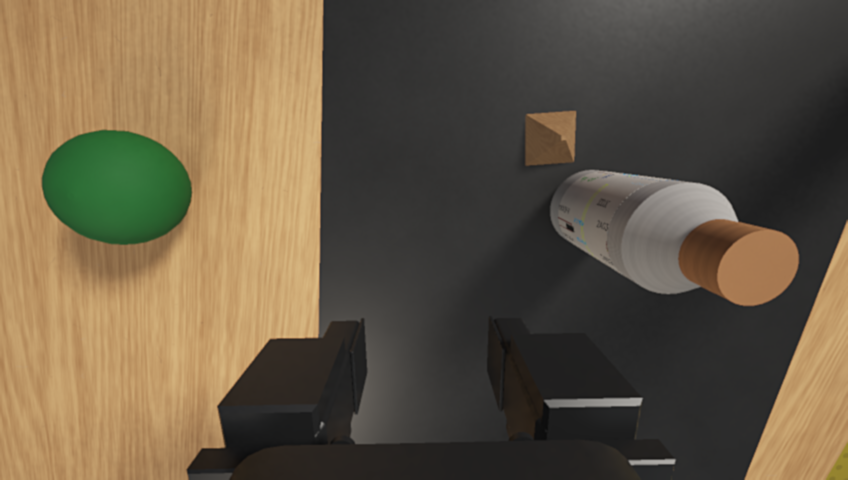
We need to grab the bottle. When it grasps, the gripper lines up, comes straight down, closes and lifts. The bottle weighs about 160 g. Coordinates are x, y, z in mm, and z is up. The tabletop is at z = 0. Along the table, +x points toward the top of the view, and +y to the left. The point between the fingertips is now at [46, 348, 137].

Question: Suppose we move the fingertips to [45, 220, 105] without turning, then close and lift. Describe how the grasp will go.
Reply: A finger catches its edge, and pushes it aside.
